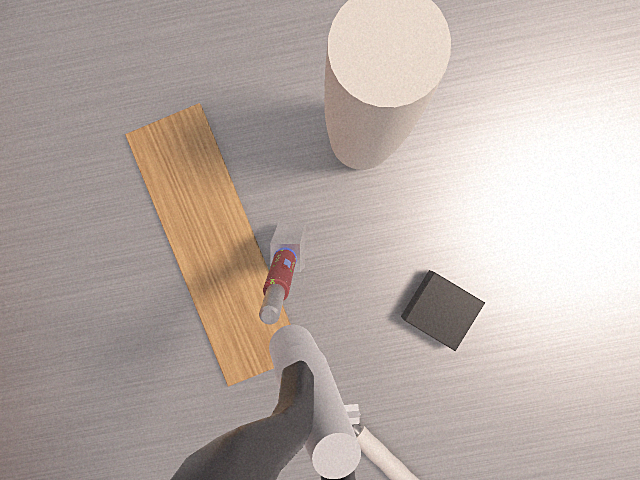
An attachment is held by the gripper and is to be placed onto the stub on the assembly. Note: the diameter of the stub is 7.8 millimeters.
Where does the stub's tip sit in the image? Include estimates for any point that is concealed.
[268, 316]

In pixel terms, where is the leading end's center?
[291, 346]

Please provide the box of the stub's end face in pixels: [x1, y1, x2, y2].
[261, 309, 276, 323]

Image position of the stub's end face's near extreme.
[270, 309]

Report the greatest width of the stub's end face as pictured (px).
16

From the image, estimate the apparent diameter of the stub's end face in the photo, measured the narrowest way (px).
14

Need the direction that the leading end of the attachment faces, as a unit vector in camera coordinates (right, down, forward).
[-0.19, -0.16, 0.97]

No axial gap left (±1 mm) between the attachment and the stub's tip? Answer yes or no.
no

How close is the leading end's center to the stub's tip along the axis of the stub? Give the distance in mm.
12 mm

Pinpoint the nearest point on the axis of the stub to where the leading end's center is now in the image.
[264, 331]

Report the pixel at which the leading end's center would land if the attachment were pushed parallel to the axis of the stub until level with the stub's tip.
[294, 330]

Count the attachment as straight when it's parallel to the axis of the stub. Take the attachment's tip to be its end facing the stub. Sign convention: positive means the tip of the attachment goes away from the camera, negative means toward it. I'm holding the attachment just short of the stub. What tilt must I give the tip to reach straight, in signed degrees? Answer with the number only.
-11

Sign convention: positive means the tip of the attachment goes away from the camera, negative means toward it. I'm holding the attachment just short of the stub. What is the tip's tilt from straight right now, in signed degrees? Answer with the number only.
11

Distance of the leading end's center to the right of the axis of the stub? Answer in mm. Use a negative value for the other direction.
10

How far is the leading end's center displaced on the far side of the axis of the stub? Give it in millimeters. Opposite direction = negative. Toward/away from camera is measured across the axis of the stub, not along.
4

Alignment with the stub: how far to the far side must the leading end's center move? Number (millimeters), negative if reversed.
-4

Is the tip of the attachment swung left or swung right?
It's swung left.

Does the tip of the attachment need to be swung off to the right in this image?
Yes.
